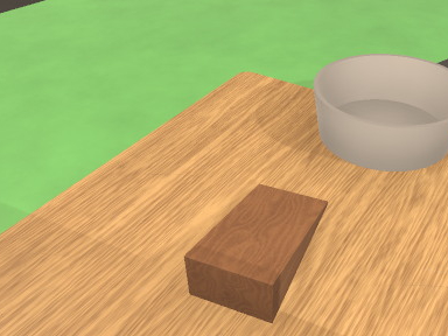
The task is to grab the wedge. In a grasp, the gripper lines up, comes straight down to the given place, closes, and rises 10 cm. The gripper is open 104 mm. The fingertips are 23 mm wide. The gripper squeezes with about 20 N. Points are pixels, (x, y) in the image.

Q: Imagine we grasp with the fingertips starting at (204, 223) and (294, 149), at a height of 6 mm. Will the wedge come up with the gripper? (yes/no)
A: no
